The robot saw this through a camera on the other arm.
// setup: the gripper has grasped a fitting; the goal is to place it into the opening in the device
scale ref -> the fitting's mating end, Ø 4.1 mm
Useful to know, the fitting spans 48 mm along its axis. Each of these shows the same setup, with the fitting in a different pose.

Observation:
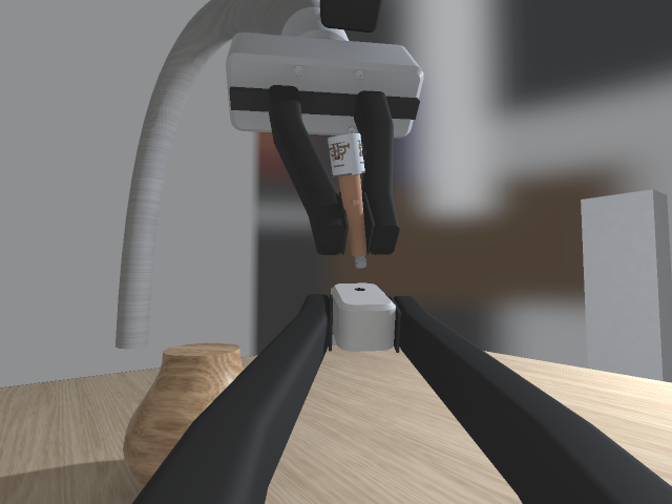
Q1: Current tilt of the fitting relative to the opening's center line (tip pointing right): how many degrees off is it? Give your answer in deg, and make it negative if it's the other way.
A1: 9.4
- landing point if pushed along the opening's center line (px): (360, 290)
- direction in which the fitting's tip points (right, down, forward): [0.14, 0.97, 0.21]

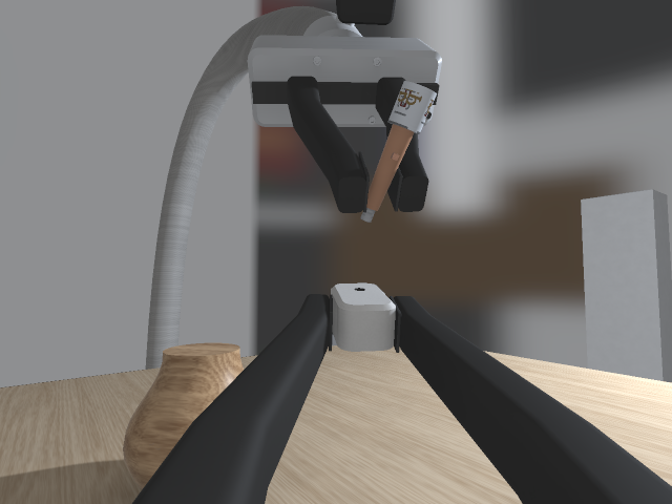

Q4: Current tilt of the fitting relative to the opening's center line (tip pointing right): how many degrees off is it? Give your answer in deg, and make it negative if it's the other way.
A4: -19.8
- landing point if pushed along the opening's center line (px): (362, 291)
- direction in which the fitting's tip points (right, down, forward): [-0.35, 0.89, 0.30]

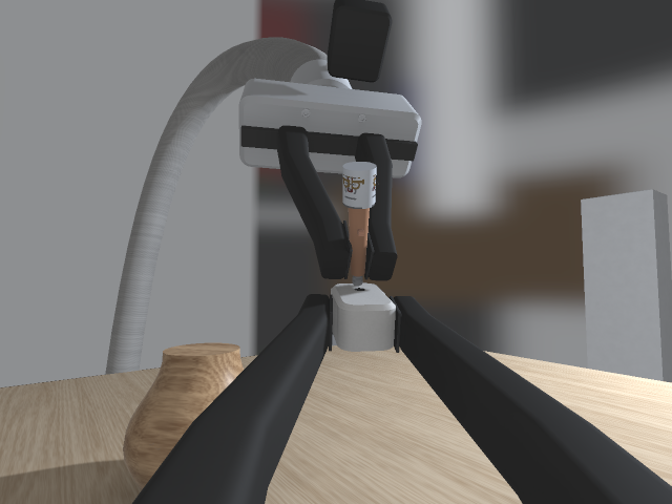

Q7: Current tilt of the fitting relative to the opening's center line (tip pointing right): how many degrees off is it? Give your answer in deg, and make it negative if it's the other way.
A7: 0.9
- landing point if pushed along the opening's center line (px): (357, 285)
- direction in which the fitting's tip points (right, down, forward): [0.01, 0.88, 0.48]

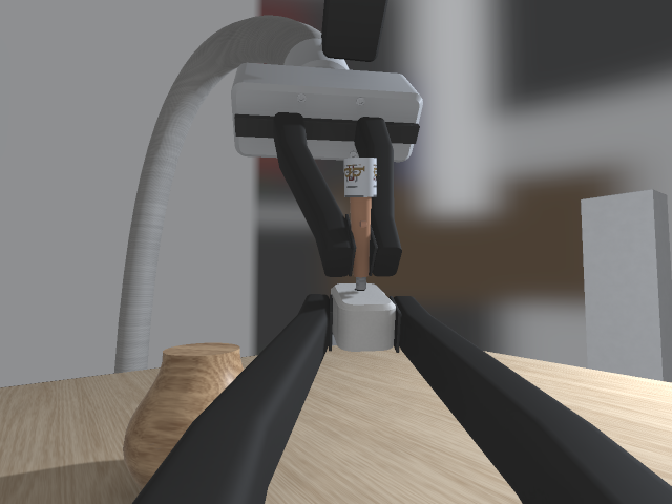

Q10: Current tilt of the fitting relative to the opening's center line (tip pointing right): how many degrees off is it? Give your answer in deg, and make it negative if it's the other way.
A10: 2.7
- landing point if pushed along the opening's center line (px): (361, 291)
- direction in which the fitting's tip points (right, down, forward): [0.02, 0.99, 0.16]

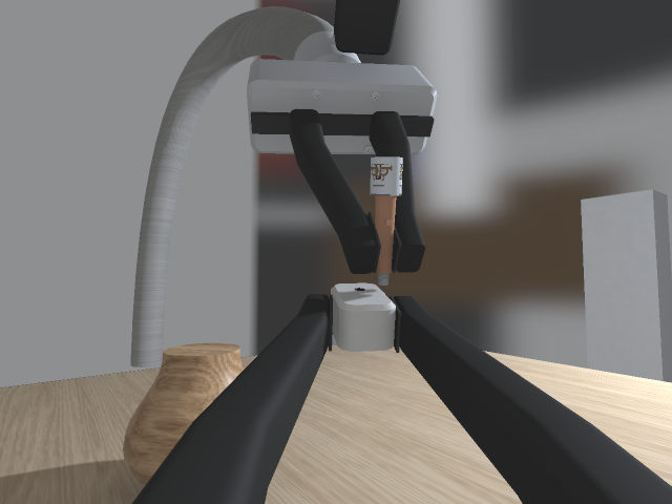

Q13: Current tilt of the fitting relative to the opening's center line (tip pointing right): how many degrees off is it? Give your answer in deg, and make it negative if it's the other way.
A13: 1.2
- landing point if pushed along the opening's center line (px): (383, 289)
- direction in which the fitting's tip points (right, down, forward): [0.00, 0.98, 0.20]
